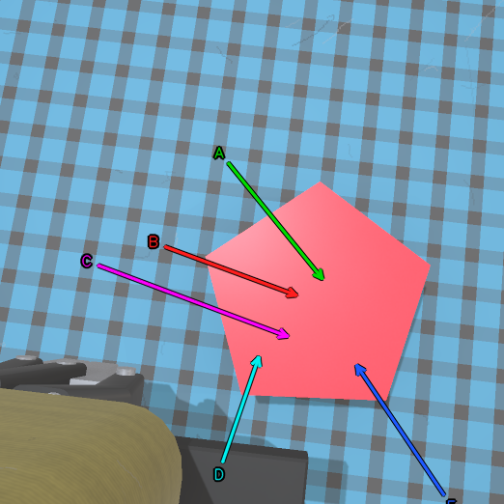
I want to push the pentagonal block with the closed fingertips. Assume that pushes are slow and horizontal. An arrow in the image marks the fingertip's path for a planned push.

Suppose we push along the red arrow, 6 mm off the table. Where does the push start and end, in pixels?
From [165, 246] to [295, 295]

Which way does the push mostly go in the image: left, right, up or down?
right

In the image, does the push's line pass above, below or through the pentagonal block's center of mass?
Through it

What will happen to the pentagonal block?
It slides along with almost no turn.
